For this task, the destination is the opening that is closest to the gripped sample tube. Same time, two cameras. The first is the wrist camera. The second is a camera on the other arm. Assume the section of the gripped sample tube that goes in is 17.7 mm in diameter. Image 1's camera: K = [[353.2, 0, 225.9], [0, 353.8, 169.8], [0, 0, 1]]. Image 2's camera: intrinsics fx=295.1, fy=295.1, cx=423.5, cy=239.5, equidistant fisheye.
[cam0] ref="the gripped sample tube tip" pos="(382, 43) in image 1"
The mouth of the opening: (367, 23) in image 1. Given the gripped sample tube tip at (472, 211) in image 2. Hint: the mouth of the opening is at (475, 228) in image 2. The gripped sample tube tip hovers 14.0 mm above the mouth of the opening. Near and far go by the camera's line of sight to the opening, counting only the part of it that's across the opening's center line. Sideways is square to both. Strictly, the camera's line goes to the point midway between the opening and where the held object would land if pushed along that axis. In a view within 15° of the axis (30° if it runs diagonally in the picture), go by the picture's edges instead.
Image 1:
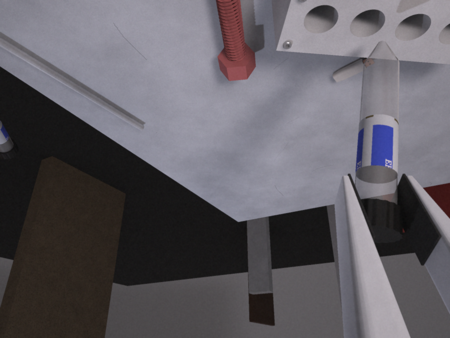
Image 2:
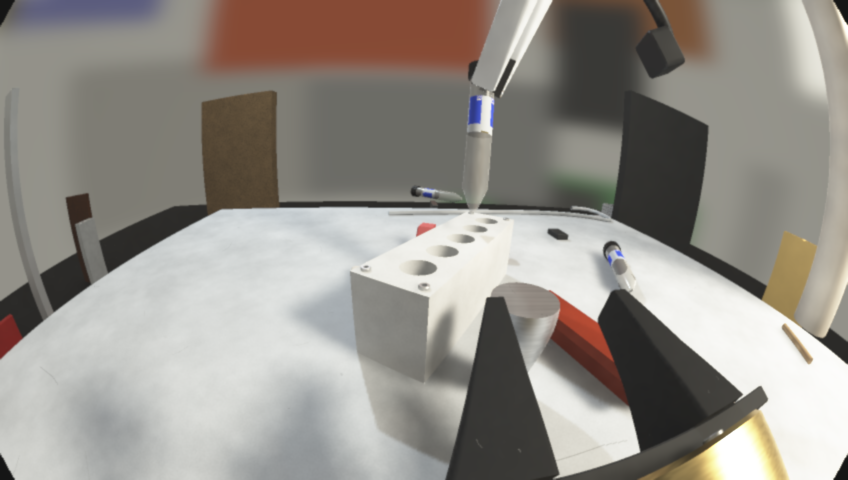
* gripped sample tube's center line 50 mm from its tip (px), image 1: (378, 118)
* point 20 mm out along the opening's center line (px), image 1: (374, 49)
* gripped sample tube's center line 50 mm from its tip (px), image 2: (478, 140)
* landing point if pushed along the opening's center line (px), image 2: (470, 230)
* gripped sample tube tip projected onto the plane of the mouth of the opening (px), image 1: (376, 26)
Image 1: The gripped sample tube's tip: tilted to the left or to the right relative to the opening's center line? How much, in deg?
right, 12°
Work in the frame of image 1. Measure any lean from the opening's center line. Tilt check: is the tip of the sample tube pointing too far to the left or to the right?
right
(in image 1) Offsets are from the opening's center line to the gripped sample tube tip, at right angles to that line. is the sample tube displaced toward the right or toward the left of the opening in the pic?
toward the right
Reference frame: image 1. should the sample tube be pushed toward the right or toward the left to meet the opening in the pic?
toward the left
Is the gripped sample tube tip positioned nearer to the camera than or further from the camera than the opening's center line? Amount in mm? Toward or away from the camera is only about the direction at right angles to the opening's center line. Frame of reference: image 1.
further, 4.4 mm
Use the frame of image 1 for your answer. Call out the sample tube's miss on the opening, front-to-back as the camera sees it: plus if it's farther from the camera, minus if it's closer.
+4.4 mm
